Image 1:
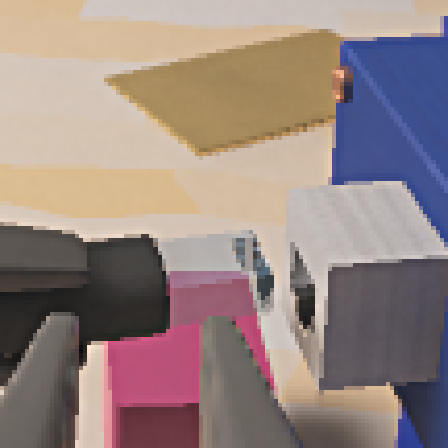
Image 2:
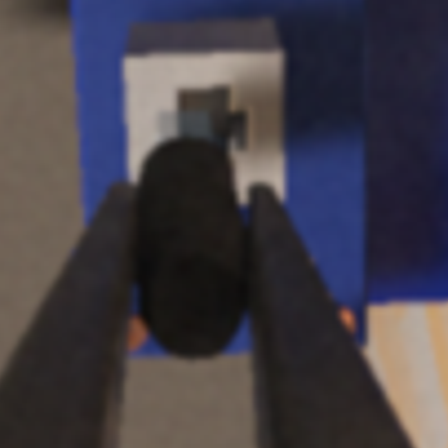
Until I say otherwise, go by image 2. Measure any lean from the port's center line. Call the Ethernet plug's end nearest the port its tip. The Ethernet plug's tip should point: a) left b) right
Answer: b
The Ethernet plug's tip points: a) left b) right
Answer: a
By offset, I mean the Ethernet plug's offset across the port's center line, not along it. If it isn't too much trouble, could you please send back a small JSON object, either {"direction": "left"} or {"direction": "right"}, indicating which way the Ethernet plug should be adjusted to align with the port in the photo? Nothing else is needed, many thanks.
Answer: {"direction": "right"}
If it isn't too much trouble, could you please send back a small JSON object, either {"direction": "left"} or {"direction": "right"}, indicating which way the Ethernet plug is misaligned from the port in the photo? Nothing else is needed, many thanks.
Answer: {"direction": "left"}
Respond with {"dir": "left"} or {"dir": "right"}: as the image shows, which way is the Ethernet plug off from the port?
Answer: {"dir": "left"}
